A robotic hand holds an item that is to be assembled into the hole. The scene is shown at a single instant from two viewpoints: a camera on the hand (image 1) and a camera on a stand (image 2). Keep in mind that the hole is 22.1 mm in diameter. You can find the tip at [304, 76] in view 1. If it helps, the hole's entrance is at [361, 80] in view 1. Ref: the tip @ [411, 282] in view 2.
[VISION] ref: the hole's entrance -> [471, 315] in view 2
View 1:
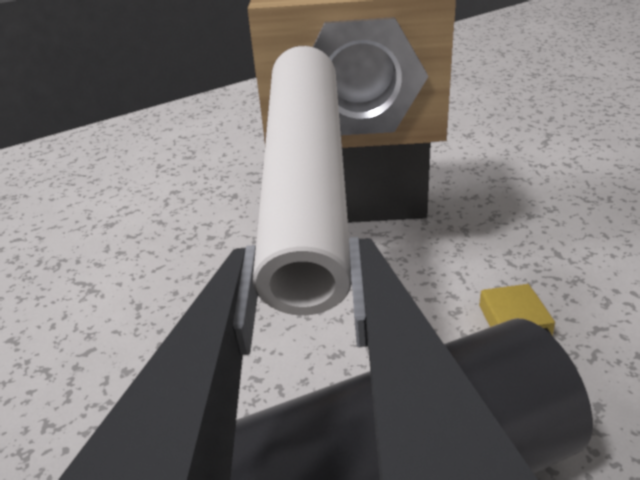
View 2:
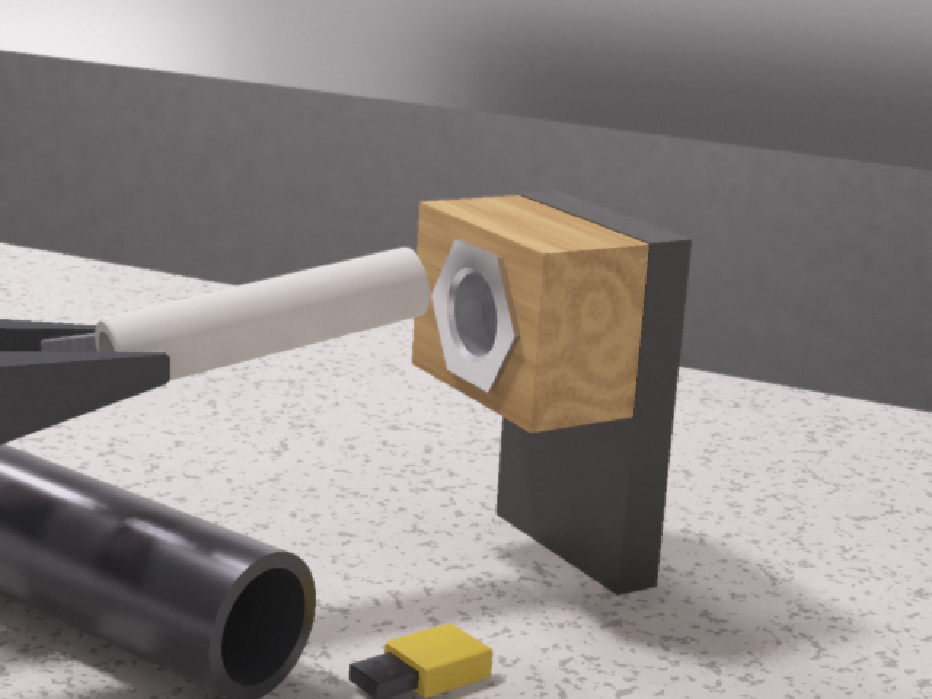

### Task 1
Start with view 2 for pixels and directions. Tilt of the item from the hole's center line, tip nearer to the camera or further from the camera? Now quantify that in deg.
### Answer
nearer, 2.2 deg
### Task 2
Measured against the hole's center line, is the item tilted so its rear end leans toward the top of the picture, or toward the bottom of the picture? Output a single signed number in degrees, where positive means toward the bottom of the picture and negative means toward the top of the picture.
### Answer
7.5
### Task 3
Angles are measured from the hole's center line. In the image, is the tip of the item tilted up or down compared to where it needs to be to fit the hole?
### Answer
up
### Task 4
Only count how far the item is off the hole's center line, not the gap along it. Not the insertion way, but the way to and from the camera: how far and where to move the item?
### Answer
15.0 mm closer to the camera
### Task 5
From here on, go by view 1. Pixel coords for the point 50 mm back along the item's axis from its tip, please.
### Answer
[303, 176]
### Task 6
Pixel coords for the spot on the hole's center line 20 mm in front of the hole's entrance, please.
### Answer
[366, 104]
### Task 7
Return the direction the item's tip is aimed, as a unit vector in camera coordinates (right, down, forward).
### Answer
[-0.02, -0.67, 0.74]
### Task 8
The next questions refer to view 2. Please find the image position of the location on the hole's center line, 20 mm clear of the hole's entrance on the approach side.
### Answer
[404, 322]
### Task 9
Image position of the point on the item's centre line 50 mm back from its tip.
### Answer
[239, 324]
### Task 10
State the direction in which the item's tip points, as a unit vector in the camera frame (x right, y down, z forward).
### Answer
[0.85, -0.23, 0.47]
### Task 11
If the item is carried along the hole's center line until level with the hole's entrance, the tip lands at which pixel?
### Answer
[438, 279]
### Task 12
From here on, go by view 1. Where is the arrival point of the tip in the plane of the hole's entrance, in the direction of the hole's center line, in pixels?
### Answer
[304, 67]
